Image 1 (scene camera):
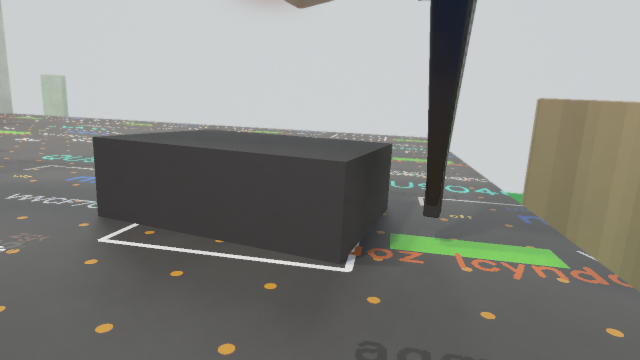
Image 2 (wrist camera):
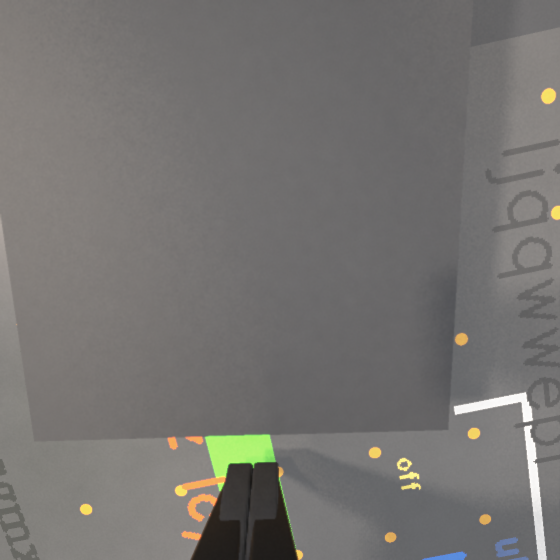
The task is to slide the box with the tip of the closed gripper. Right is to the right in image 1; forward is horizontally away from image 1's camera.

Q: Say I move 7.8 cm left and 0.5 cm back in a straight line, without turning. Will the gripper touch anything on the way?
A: Yes.
